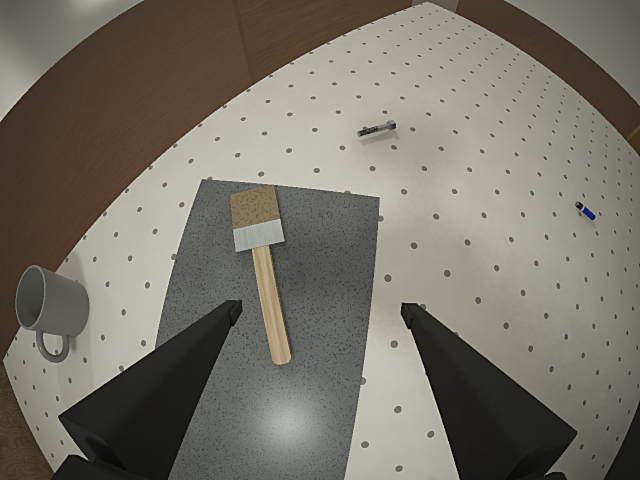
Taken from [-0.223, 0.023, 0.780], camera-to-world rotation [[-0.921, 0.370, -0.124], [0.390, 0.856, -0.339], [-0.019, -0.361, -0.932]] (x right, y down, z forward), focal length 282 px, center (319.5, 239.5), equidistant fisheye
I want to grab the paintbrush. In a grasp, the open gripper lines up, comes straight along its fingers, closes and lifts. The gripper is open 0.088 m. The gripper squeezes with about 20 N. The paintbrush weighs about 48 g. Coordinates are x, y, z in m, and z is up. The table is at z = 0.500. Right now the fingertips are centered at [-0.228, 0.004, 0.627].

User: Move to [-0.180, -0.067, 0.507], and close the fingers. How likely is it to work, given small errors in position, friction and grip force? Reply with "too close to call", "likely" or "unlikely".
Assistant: likely

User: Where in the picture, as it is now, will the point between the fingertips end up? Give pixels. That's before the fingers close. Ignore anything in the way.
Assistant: [252, 276]

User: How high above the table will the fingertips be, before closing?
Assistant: 0.007 m
